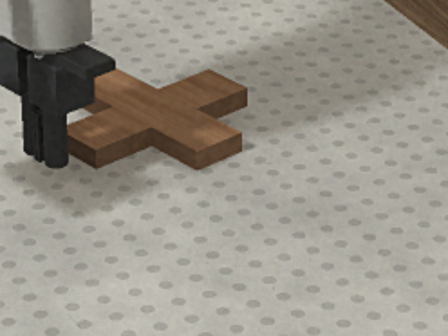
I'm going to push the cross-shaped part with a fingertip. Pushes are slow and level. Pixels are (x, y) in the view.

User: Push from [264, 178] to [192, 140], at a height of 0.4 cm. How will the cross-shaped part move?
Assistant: It slides along with almost no turn.

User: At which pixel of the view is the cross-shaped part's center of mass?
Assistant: [154, 117]

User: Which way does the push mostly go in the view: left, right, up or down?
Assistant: left
